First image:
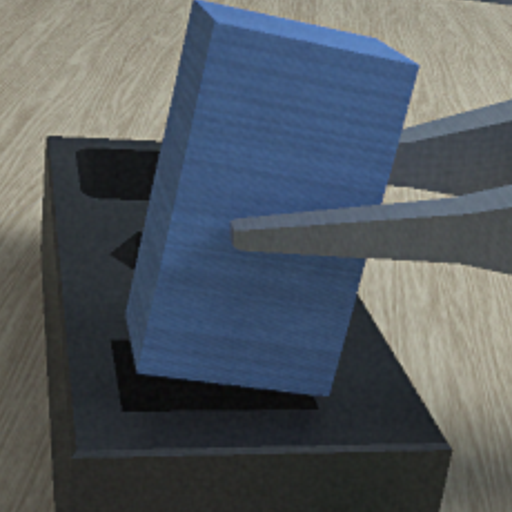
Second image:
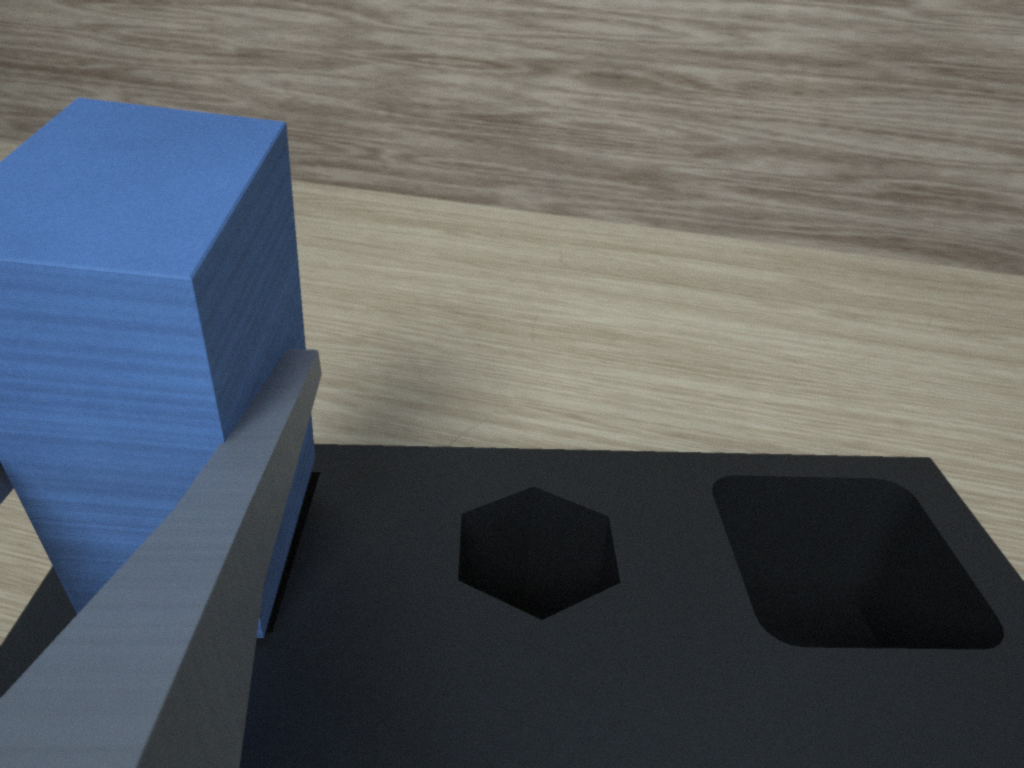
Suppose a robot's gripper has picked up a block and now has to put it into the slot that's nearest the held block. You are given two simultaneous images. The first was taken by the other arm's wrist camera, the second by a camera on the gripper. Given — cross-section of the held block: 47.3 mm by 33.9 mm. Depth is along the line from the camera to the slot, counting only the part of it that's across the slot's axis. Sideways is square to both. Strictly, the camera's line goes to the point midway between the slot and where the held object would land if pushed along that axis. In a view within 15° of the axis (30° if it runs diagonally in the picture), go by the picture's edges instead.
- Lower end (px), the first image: [223, 355]
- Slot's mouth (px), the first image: [211, 373]
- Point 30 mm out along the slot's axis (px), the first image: [223, 265]
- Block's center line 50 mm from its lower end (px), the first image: [269, 166]
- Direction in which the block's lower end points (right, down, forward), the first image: [-0.23, 0.93, 0.28]
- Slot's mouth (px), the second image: [221, 541]
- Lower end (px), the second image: [212, 532]
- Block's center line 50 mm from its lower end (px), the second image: [169, 353]
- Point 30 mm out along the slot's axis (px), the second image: [194, 434]
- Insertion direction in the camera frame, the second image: [-0.04, 0.83, 0.56]
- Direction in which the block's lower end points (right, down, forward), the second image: [-0.12, 0.74, 0.66]
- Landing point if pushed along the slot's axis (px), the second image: [217, 549]
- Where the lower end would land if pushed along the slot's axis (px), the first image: [221, 373]

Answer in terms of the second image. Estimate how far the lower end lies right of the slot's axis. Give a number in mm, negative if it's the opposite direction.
-1.2

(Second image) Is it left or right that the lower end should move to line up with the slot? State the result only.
Right

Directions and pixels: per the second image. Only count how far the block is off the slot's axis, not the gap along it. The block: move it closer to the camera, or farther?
Farther

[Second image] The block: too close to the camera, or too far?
Too close

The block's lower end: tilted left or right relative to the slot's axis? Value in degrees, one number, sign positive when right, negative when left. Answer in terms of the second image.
-0.4

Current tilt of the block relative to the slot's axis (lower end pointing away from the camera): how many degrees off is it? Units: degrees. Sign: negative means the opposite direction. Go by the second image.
8.6

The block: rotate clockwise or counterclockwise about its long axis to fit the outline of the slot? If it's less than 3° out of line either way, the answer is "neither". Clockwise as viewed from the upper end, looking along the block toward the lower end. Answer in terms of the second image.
neither

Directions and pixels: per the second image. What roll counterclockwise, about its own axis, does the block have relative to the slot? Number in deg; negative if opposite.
-1.1

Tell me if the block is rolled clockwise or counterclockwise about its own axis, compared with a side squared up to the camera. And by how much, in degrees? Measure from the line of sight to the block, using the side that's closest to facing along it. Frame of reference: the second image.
Clockwise, 27.1°

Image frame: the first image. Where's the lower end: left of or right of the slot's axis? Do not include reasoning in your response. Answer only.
Right
